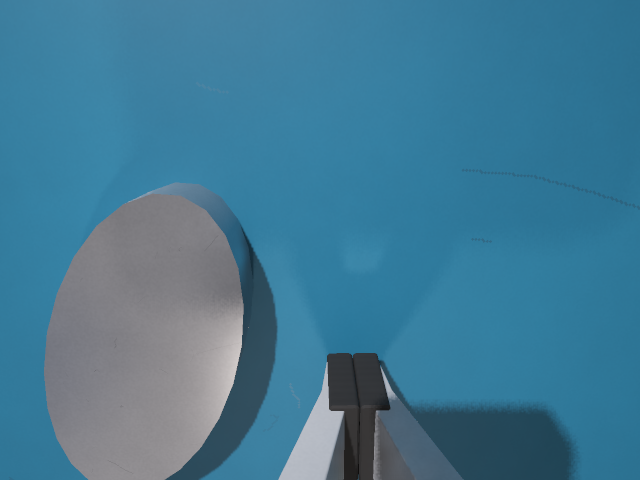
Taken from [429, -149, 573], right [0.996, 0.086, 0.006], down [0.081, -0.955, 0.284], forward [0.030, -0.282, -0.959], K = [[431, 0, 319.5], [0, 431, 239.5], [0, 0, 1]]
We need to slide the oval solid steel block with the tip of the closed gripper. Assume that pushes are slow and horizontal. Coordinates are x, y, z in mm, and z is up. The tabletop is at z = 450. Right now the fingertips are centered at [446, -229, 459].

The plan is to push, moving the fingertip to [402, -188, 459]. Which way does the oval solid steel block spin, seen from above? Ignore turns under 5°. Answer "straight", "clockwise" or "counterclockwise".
counterclockwise
